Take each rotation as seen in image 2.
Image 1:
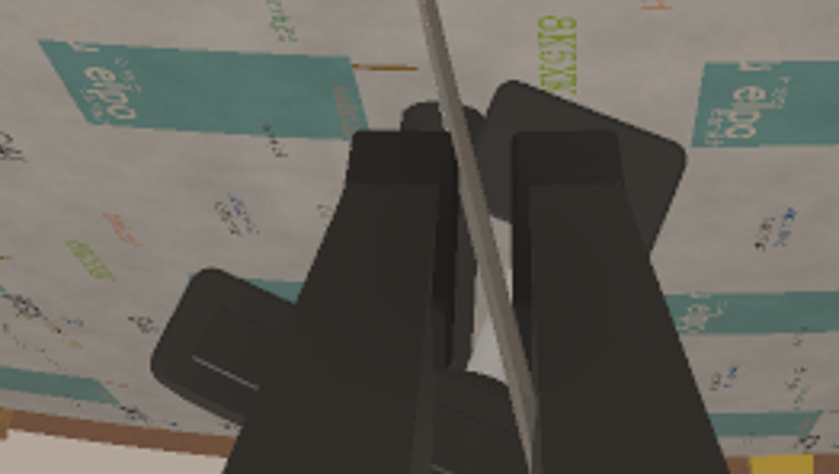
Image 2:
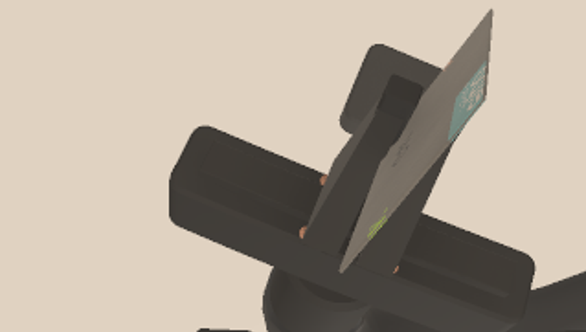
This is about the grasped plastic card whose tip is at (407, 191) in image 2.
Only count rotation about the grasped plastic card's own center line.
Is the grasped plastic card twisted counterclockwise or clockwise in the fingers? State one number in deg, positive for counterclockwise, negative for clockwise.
-13.4
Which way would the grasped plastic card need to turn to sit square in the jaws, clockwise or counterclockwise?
counterclockwise
